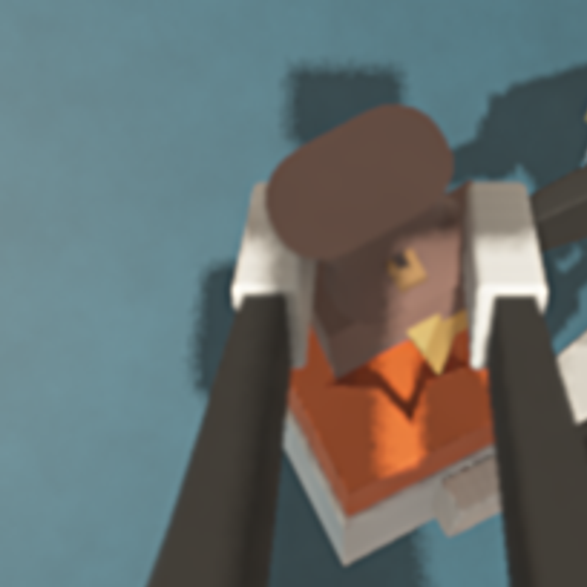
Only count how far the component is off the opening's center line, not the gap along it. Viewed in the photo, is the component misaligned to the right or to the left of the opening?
Right
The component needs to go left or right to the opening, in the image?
Left
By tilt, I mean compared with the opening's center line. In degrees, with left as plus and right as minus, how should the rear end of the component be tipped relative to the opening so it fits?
-13°
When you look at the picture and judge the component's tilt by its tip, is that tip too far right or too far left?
The tip is too far right.
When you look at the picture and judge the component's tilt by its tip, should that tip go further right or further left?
The tip should go further left.
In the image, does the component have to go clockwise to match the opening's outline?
No.
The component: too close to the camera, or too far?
Too close
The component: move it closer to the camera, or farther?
Farther
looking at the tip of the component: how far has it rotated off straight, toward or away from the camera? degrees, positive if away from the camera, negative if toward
+15°
